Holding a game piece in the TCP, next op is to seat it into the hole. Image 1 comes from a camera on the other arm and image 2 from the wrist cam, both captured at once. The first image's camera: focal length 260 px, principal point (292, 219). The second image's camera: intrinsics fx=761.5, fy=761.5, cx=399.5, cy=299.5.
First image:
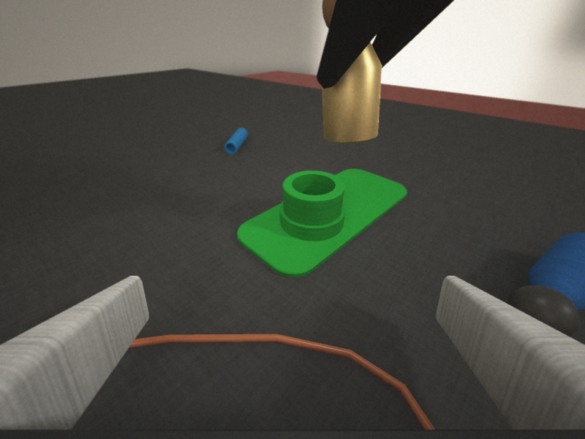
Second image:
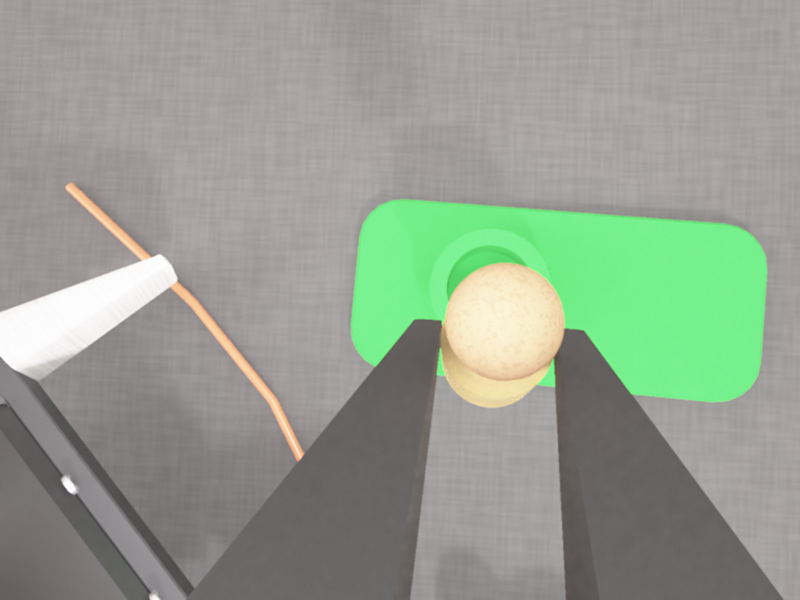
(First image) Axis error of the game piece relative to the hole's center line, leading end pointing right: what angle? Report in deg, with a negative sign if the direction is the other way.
7
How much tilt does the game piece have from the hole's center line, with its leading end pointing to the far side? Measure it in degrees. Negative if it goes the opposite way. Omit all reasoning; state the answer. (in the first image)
-5
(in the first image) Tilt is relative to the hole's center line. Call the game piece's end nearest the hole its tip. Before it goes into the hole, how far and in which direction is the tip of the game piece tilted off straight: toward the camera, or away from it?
5° toward the camera
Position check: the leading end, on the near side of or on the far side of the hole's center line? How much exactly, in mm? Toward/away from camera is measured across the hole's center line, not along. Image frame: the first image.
9 mm to the near side
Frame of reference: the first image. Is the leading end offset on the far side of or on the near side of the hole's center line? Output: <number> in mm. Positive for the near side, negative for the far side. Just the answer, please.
9
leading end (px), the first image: (350, 136)
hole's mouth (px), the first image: (313, 183)
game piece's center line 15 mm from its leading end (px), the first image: (350, 95)
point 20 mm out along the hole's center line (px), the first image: (315, 144)
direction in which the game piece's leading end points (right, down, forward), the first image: [0.10, 0.86, 0.50]
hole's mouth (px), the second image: (490, 288)
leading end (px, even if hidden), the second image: (491, 358)
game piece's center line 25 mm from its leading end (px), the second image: (498, 338)
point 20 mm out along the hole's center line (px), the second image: (492, 281)
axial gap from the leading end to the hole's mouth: 27 mm
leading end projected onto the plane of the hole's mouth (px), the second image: (487, 356)
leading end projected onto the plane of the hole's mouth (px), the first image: (342, 195)
